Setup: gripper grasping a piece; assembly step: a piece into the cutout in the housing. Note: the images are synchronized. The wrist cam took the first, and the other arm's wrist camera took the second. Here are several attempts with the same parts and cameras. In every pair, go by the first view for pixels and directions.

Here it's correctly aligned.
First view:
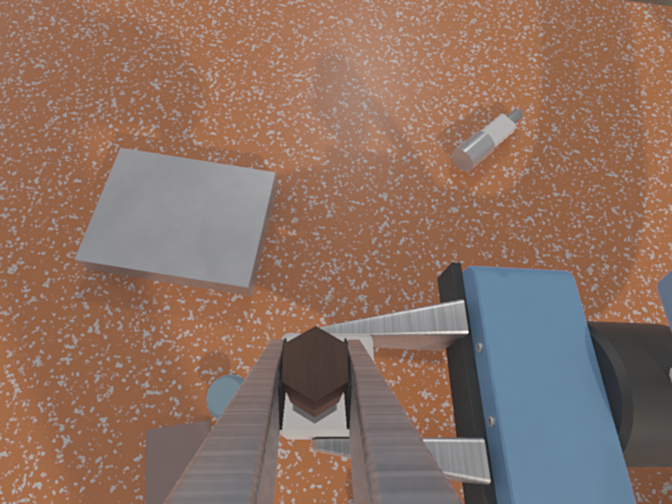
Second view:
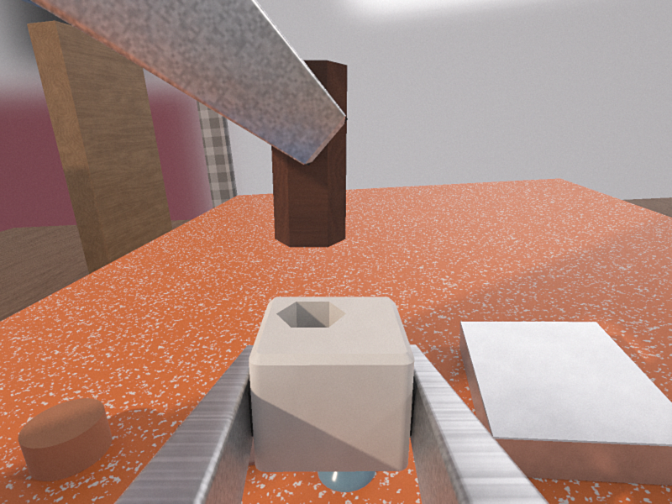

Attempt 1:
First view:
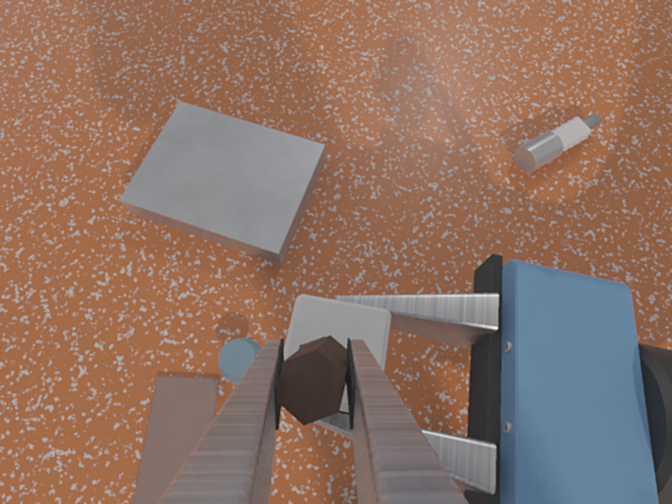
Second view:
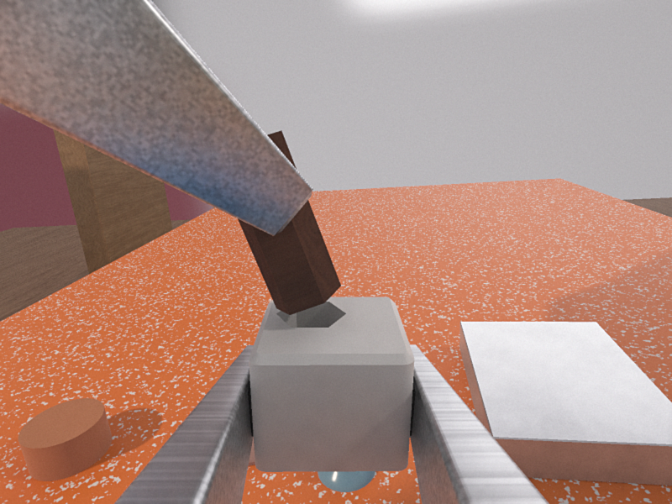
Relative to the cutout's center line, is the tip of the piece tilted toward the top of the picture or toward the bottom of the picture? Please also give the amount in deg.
Up, 20°

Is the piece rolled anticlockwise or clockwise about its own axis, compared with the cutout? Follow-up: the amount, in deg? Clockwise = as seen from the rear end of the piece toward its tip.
0°

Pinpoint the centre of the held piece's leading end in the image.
x=325, y=361

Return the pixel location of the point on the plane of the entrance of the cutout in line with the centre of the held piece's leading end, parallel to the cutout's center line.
x=326, y=365

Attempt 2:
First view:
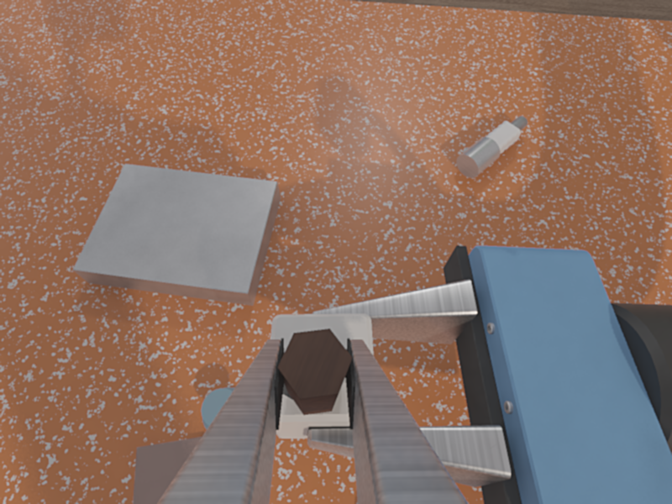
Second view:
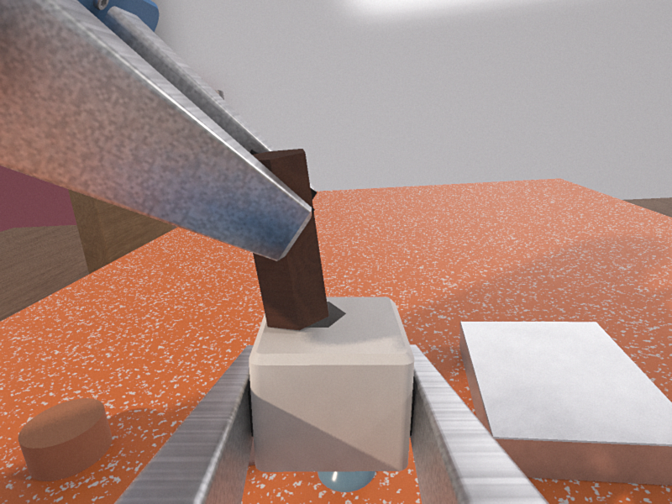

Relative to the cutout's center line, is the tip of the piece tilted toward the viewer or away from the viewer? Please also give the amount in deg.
Away, 8°

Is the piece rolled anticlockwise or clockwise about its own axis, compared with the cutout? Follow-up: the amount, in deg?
Clockwise, 23°

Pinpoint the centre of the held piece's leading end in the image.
x=315, y=388

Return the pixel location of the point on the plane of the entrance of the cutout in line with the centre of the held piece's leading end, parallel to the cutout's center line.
x=315, y=389

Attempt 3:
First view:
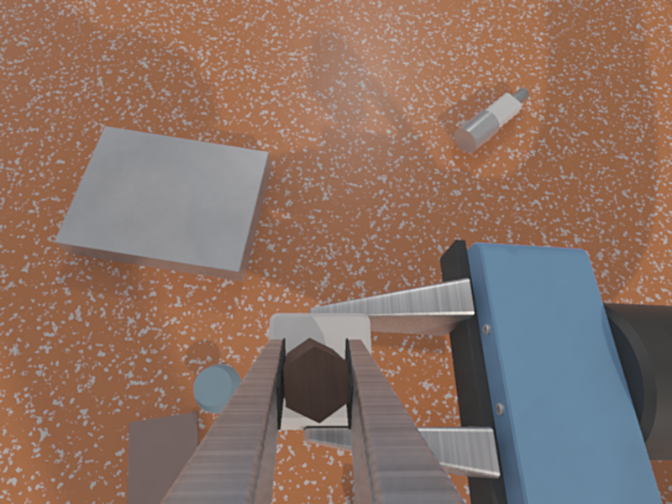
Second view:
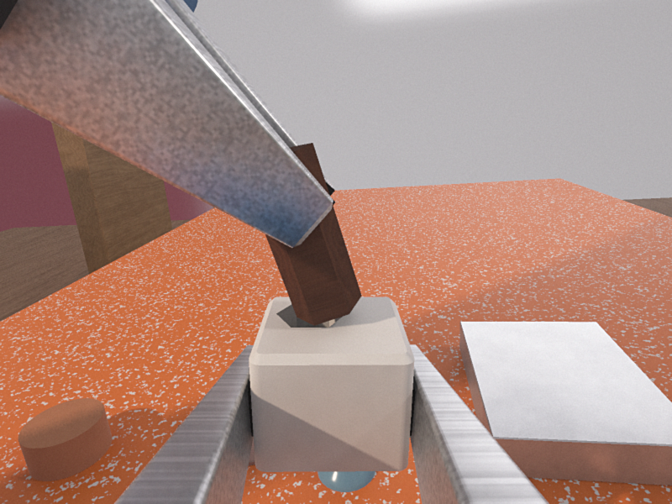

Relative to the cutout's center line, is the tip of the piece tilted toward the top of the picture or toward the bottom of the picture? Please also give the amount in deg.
Up, 17°

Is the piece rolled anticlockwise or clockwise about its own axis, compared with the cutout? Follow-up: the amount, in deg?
Anticlockwise, 5°

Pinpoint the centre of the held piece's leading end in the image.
x=311, y=364

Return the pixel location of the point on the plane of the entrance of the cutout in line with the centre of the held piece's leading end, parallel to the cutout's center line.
x=311, y=366
